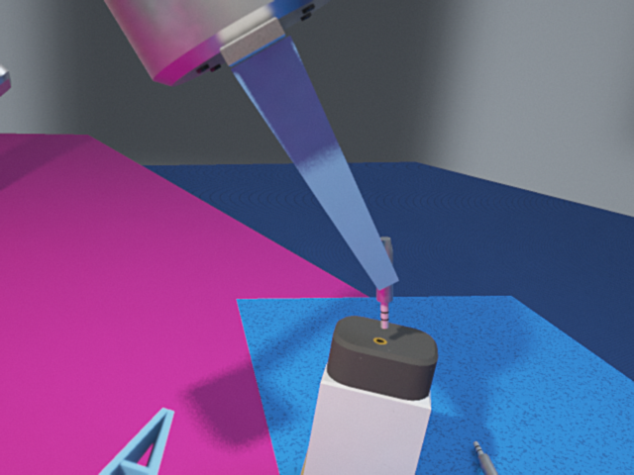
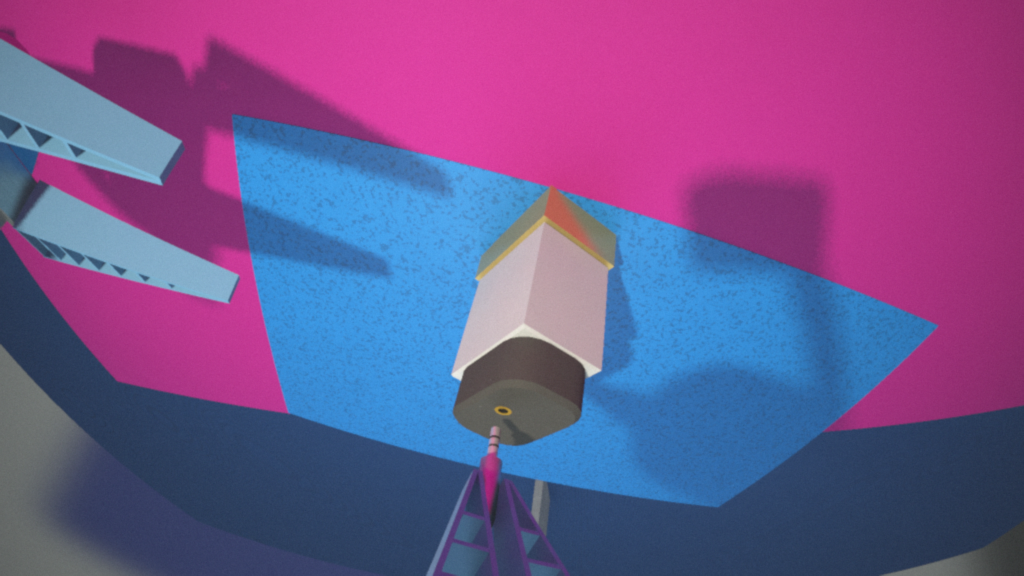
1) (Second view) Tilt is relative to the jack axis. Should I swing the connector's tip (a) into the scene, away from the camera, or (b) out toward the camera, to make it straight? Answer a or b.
b
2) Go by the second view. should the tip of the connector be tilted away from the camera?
no
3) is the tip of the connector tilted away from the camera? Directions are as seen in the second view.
yes
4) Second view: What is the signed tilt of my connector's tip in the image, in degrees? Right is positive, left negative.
-3°
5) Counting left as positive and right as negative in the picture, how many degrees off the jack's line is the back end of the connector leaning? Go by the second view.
-3°
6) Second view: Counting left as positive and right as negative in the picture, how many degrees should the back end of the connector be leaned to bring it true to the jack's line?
3°
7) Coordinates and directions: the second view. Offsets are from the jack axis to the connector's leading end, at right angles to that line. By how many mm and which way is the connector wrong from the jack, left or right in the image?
1.0 mm left
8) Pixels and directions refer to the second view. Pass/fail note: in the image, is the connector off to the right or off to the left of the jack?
Off to the left
